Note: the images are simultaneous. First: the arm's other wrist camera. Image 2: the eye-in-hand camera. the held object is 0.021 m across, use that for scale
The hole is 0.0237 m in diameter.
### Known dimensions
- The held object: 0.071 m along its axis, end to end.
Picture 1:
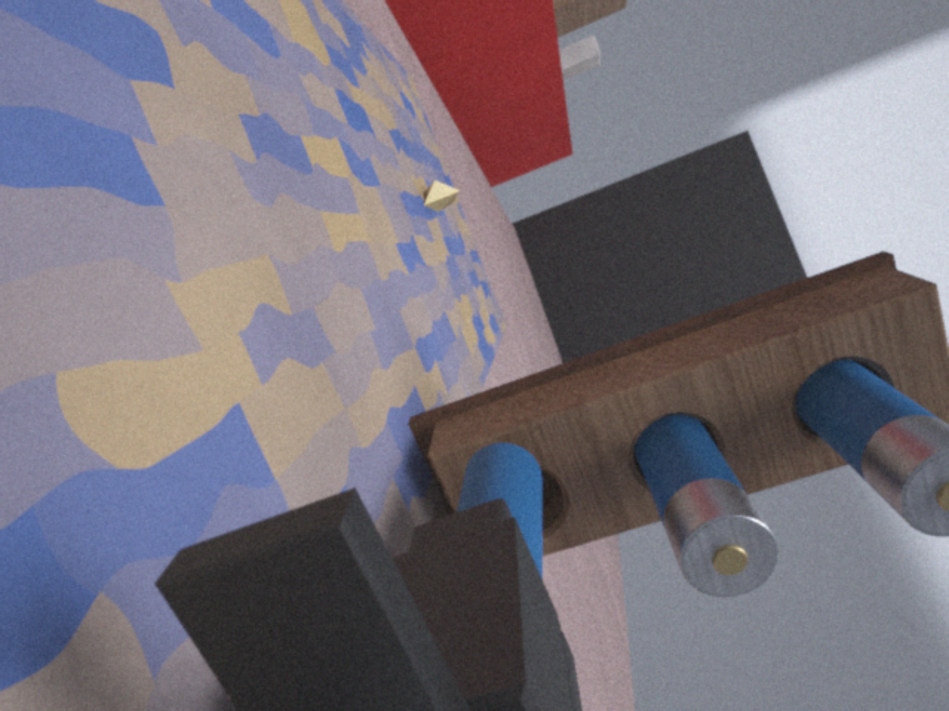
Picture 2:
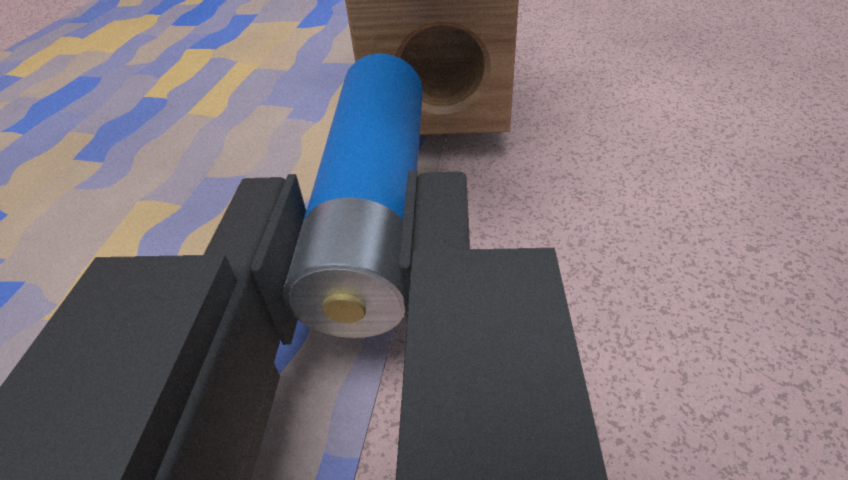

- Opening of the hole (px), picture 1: [523, 503]
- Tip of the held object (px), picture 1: [503, 476]
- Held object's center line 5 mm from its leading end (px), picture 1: [502, 485]
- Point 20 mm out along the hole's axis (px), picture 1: [525, 544]
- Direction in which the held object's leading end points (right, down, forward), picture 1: [0.09, -0.33, 0.94]
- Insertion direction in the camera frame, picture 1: [0.05, -0.33, 0.94]
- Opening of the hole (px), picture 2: [441, 70]
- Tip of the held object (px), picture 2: [383, 90]
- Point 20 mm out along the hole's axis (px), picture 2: [441, 107]
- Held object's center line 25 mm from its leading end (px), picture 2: [373, 147]
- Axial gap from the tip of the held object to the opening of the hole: 9.3 mm
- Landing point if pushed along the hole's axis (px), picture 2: [386, 74]
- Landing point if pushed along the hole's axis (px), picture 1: [503, 460]

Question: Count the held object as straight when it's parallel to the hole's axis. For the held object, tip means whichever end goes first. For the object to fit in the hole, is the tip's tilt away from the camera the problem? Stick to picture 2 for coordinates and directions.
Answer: No

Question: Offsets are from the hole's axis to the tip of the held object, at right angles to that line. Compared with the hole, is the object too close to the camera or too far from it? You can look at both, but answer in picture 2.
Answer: Too far

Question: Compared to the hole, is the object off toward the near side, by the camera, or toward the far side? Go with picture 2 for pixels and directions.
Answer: Toward the far side, 3.1 mm.
